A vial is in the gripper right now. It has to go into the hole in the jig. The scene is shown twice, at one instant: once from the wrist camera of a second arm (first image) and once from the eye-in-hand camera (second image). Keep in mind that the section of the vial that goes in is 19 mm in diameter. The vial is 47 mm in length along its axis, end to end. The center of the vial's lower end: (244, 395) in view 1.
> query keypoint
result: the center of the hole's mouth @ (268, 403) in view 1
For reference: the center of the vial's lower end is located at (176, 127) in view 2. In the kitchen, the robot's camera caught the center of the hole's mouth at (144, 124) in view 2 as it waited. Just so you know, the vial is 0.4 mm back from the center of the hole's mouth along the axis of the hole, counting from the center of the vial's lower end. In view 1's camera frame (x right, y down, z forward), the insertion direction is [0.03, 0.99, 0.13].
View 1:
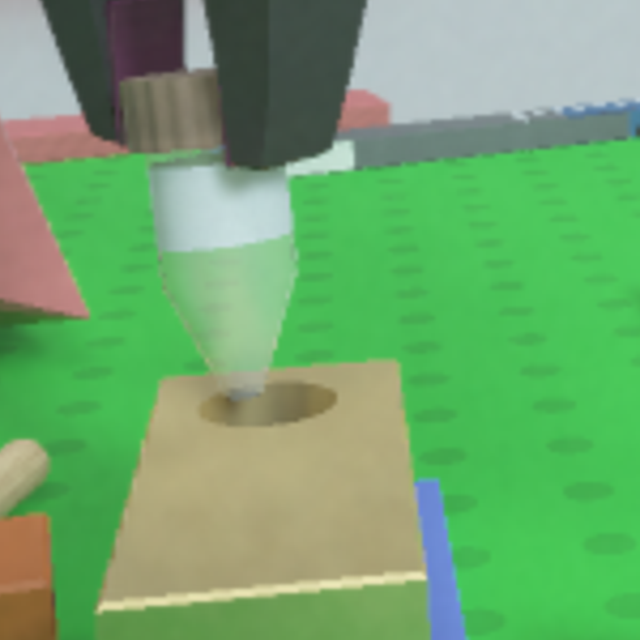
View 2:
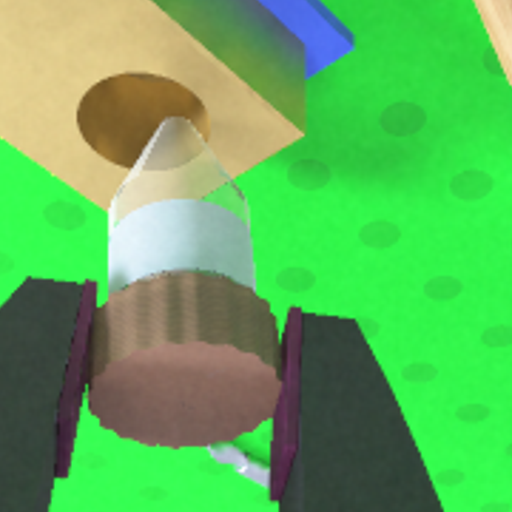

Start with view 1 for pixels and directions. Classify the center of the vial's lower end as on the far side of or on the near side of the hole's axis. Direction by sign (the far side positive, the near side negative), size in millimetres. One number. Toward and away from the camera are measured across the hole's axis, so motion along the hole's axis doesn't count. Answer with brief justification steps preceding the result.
View 1: tip at (244, 395), hole at (268, 403)
View 2: tip at (176, 127), hole at (144, 124)
Let g be the gap along the axis, d the offset away from view 1's camera, and s the offset to the right in view 1
s ≈ -3.2 mm
In view 1 it looks 1.4 mm out along the axis: 0.95 g + 0.31 d = 1.4
In view 2 it looks 4.7 mm across the axis (right is positive): 0.82 d - 0.57 s = 4.7
Solving: g = 0.3 mm, d = 3.5 mm
=> 3.5
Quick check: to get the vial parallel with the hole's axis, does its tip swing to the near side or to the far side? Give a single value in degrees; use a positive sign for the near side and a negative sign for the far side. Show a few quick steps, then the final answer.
If it were straight, the vial would be seen about 73° from end-on
It's seen about 78° from end-on
Its back end leans 78 - 73 = 5° to the far side, so its tip points to the near side
=> -5
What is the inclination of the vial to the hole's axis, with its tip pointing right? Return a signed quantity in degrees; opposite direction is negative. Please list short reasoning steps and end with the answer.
Tip at (244, 395)
30 mm back along its center line: (219, 188)
If it were straight, that would be at (232, 189)
The difference has a component of 12.5 px left
At about 7.25 px/mm, that's 12.5 / 7.25 = 1.7 mm
Its back end leans asin(1.7 / 30) = 3° that way, so its tip points right
=> 3
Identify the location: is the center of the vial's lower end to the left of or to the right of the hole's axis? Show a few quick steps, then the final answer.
Tip at (244, 395), hole at (268, 403)
Gap along the axis ≈ 0.4 mm
Pushed straight in, it lands at (244, 398)
Its miss has a component of 23.2 px left
Scale that way ≈ 7.2 px/mm
Offset = 23.2 / 7.2 = 3.2 mm
=> Left
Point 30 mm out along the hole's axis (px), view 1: (256, 195)
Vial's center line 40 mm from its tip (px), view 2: (184, 352)
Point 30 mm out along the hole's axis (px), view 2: (121, 282)
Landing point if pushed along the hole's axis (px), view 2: (176, 126)
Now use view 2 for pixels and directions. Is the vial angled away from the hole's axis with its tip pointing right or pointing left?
Left
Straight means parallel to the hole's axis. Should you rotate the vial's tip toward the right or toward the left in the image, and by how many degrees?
Toward the right, 6°
